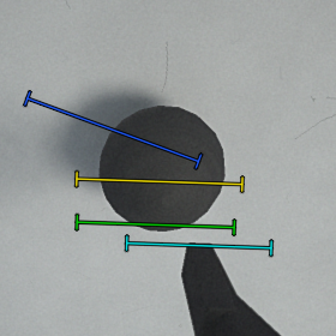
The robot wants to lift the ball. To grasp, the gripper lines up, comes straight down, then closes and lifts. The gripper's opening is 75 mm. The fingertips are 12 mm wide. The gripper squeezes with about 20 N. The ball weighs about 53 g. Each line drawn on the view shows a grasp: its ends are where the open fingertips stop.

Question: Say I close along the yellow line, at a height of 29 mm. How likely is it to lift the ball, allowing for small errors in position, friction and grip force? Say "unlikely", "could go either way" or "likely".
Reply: likely
